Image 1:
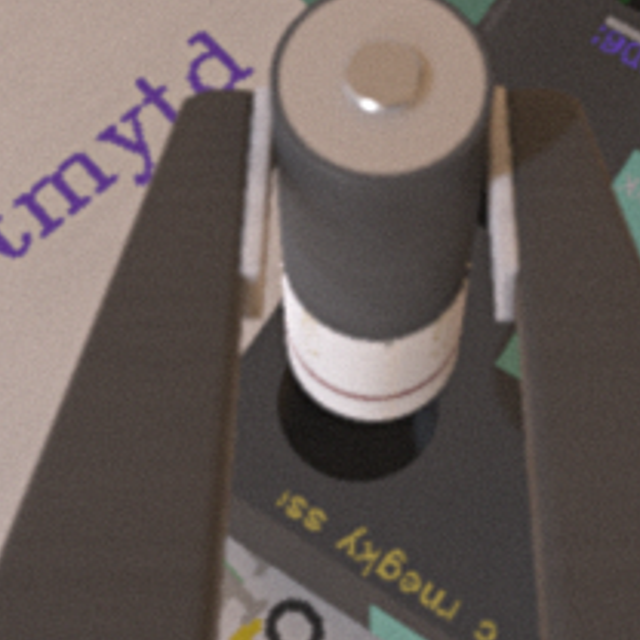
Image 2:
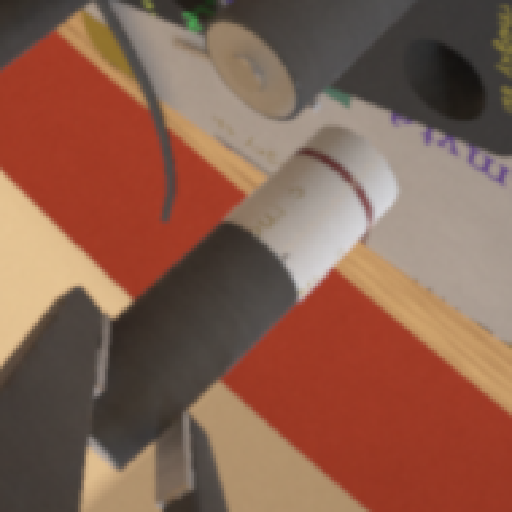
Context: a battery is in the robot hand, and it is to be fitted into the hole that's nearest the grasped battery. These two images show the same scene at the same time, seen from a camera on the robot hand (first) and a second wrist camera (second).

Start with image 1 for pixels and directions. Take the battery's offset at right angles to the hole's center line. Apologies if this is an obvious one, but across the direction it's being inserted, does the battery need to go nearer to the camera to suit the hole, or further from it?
further
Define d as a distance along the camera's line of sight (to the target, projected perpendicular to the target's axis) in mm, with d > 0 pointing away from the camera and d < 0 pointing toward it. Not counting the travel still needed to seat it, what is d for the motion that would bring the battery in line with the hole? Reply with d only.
1
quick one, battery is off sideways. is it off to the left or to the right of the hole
to the right
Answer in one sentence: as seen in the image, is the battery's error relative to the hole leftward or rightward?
Its error is rightward.
